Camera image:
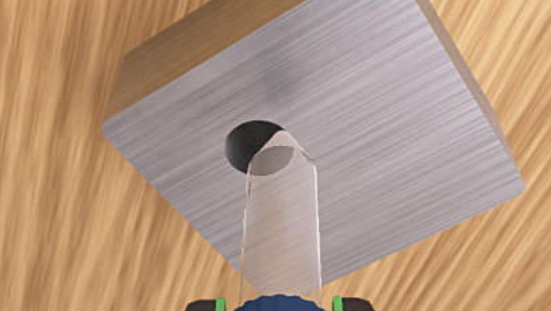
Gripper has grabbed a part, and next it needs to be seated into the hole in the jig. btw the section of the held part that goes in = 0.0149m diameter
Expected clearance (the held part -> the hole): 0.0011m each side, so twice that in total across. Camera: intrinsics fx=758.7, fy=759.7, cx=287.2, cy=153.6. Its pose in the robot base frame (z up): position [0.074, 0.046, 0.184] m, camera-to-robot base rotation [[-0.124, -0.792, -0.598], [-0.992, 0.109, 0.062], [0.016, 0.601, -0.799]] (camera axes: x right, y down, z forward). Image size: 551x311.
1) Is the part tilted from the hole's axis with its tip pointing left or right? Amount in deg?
Right, 1°

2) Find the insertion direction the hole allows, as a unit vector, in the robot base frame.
[0.00, 0.00, -1.00]

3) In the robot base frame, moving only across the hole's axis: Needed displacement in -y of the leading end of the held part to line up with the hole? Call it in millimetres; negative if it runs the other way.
-6.9

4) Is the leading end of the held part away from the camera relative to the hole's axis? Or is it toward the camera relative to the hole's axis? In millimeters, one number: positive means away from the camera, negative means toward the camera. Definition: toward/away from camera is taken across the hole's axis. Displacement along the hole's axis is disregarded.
-9.5

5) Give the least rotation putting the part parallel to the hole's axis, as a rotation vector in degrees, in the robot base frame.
[1, 0, 0]

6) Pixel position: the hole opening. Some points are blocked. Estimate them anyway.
(258, 148)

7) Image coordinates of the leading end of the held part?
(282, 137)

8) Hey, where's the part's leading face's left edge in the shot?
(274, 137)

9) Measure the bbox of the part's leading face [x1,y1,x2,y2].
[274, 130, 290, 143]

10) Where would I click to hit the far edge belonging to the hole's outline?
(259, 176)

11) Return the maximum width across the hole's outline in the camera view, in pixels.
69 px

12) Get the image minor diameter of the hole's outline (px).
55 px

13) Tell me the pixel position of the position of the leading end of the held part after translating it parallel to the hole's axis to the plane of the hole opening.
(282, 117)

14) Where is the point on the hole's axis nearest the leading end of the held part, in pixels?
(258, 169)

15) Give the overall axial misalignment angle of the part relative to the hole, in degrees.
1°
